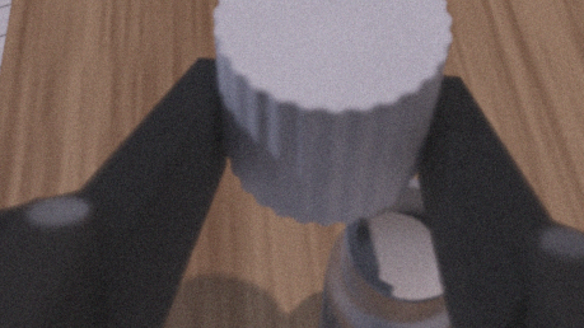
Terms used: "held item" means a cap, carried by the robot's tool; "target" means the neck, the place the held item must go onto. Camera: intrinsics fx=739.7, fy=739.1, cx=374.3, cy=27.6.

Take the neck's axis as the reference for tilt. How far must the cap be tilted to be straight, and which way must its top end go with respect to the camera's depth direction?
4.8 degrees, top end toward the camera

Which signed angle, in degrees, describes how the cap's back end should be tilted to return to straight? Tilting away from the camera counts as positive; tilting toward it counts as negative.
-4.8°

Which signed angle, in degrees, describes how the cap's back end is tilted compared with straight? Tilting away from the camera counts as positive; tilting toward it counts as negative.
+4.8°

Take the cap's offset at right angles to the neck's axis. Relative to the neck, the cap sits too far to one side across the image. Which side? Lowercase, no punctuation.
left
